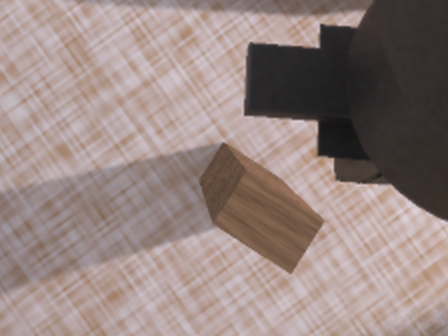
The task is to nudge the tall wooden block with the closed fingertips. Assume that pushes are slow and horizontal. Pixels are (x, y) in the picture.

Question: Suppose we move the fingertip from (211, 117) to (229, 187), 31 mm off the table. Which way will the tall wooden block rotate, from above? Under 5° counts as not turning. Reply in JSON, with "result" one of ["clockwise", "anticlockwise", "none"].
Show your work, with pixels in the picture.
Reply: In the picture, it goes mostly down.
The center of mass is at (251, 197). Projected to the push's height, it's at (245, 188).
The push's line passes left of the center of mass.
Pushing down, left of the center of mass, turns it counterclockwise.
Answer: {"result": "anticlockwise"}
